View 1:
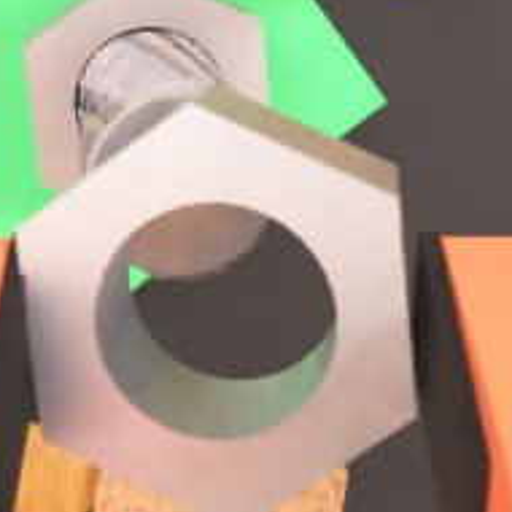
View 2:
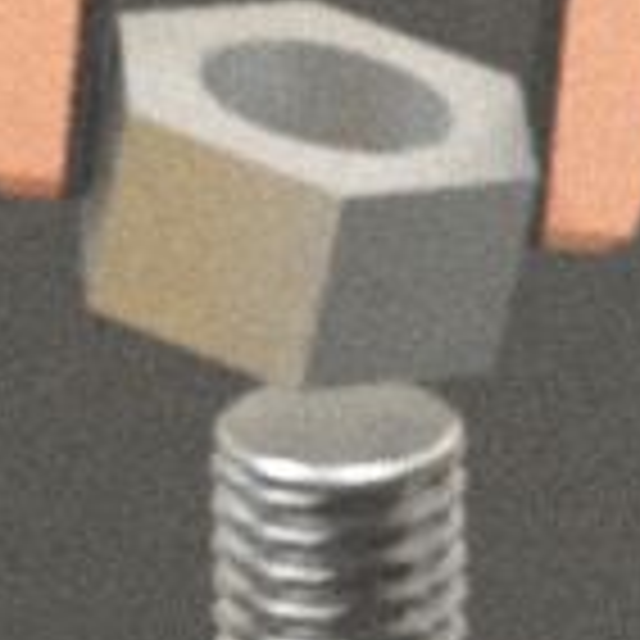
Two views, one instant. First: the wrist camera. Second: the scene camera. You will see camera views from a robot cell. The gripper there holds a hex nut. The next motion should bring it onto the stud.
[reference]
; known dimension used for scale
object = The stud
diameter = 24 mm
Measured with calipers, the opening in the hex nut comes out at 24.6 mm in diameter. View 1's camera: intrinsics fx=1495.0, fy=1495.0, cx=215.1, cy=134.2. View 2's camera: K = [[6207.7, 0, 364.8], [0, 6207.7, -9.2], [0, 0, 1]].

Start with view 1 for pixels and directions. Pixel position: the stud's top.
[182, 186]

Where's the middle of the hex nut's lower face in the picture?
[236, 275]

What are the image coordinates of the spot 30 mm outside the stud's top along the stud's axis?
[205, 249]

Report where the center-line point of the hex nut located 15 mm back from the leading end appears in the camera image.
[220, 309]

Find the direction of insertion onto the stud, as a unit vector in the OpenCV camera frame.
[-0.10, -0.17, 0.98]

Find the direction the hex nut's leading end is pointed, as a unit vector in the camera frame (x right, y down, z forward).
[0.12, -0.14, 0.98]

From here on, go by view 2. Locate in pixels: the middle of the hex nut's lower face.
[282, 289]

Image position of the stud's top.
[337, 421]

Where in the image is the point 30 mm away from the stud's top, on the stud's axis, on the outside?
[334, 123]

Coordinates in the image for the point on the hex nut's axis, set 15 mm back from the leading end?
[315, 147]

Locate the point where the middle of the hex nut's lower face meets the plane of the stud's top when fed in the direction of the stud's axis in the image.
[284, 386]

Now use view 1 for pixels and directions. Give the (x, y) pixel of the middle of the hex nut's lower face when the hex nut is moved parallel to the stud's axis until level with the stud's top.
[226, 253]

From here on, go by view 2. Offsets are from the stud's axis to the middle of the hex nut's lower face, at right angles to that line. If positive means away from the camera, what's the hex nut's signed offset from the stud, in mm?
+8.5 mm

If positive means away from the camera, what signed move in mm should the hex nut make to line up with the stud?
-8.5 mm

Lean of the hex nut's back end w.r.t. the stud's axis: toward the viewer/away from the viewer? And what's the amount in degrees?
3 degrees toward

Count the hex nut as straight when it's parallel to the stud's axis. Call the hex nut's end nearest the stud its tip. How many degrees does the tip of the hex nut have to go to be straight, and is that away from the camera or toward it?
3°, toward the camera

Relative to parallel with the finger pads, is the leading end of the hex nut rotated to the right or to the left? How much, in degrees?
6 degrees left

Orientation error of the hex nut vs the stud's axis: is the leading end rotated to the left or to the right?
Left

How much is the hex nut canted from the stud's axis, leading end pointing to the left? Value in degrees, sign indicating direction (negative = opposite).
12

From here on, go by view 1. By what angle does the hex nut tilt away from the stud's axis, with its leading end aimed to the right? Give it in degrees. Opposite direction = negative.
13
